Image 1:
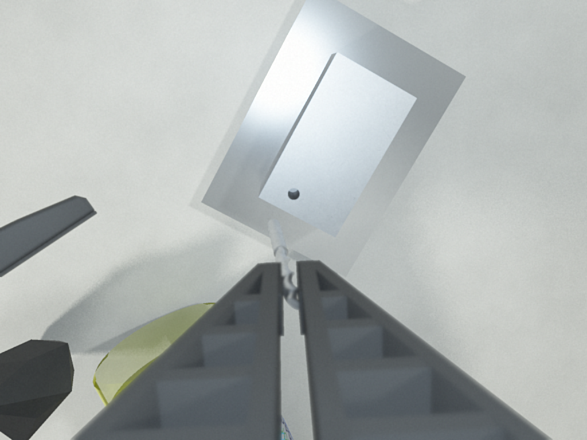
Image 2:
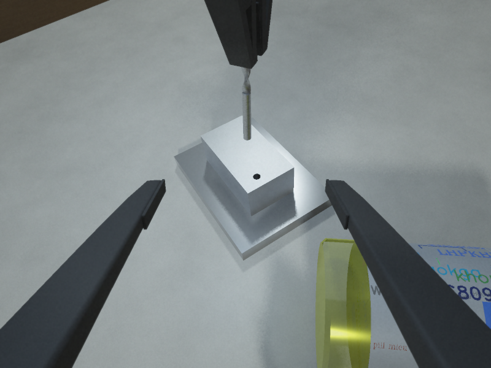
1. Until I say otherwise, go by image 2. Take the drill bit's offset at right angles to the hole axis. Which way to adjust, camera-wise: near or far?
Far.
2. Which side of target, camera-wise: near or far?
Near.
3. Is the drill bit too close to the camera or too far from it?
Too close
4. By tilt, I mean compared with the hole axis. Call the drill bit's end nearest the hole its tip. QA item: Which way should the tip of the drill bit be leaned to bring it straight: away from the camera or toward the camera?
The tip should be leaned 3° away from the camera.
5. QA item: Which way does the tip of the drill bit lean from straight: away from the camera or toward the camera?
The tip leans 3° toward the camera.
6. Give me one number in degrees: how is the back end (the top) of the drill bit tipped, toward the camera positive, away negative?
-3°
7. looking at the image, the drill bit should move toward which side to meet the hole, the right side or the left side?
the right side
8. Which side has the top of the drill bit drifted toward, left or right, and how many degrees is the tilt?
Right, 5°
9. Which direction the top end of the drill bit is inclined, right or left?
It is inclined to the right.
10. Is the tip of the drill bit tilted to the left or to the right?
The tip is tilted to the left.
